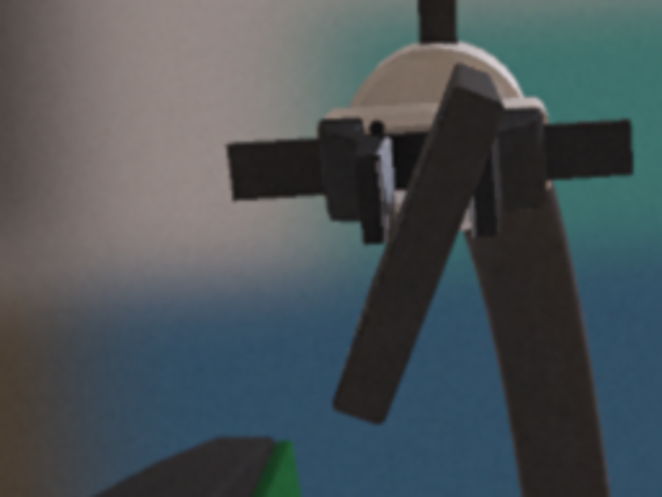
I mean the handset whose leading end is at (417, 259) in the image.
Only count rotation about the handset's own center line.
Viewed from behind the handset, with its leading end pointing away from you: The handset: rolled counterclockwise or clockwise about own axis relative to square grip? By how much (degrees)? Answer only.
25 deg counterclockwise

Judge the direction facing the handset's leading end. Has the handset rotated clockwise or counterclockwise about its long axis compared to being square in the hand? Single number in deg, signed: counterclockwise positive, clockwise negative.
-25

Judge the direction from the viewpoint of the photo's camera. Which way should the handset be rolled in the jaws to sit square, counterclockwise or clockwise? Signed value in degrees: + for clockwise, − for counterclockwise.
-25

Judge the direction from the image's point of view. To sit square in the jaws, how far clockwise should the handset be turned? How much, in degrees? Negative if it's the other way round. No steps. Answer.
-25
